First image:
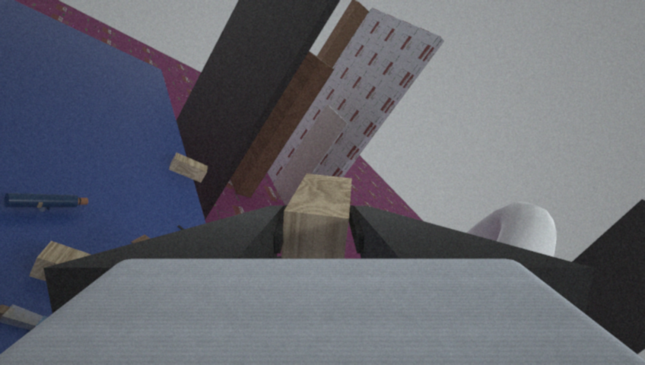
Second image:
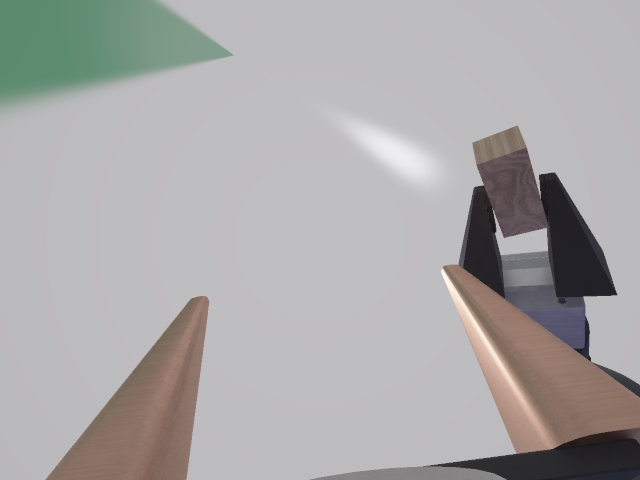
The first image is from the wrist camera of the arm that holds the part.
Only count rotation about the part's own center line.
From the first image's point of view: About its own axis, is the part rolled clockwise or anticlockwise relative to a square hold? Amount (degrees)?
clockwise, 5°

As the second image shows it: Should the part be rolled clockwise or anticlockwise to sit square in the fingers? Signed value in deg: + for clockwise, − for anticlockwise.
5

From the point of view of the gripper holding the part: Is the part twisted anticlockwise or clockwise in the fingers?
clockwise

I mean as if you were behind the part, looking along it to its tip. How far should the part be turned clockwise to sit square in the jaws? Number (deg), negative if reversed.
-5
